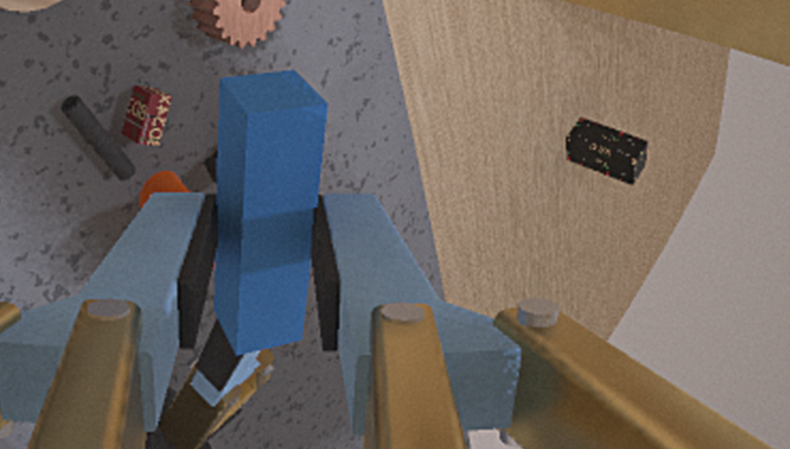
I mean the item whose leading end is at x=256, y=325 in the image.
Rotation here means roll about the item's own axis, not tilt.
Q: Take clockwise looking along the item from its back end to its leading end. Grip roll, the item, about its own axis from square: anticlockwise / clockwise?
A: anticlockwise
